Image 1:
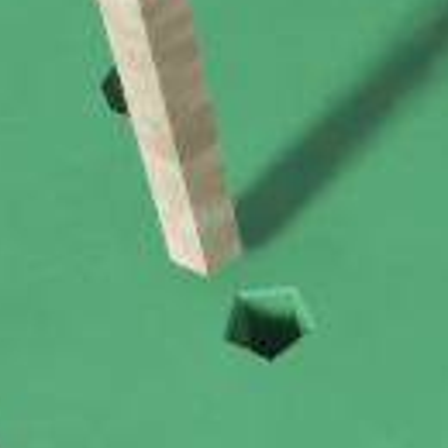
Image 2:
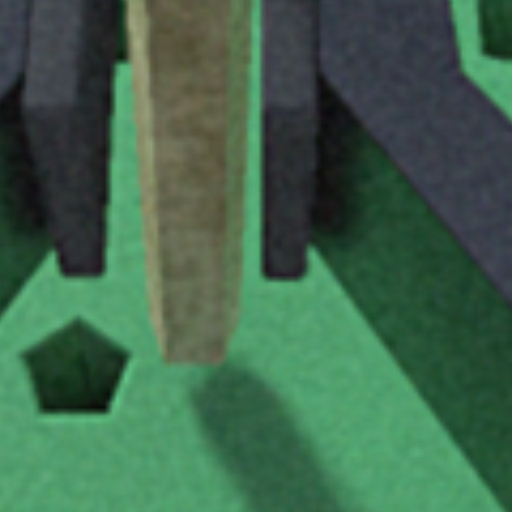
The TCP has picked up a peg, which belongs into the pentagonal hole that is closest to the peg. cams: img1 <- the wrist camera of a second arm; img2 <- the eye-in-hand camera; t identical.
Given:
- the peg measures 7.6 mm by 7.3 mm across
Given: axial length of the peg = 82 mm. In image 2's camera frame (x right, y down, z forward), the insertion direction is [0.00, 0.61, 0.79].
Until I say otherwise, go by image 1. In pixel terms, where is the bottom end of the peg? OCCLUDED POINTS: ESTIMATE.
(207, 247)
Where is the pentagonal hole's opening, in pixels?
(268, 321)
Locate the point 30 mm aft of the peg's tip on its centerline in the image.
(152, 26)
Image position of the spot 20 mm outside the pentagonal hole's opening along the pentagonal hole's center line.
(240, 196)
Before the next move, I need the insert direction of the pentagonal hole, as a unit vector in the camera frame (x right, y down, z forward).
[0.04, 0.51, 0.86]
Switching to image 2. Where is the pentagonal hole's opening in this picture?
(76, 372)
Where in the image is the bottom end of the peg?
(194, 328)
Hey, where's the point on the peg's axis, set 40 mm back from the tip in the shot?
(190, 78)
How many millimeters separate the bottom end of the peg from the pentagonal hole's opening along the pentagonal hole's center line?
2.8 mm
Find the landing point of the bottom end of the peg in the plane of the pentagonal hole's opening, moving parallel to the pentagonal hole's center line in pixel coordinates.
(195, 342)
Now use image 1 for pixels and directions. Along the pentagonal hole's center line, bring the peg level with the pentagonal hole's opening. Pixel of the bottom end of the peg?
(211, 263)
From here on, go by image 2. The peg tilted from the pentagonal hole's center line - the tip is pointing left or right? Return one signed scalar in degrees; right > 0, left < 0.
-1
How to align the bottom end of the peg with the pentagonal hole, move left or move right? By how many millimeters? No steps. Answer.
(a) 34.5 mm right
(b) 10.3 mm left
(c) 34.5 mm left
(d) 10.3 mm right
b
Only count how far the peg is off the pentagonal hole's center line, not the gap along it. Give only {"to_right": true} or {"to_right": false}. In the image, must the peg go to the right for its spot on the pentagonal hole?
{"to_right": false}
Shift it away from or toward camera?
Toward
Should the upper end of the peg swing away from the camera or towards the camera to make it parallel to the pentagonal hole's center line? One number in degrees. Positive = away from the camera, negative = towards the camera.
1
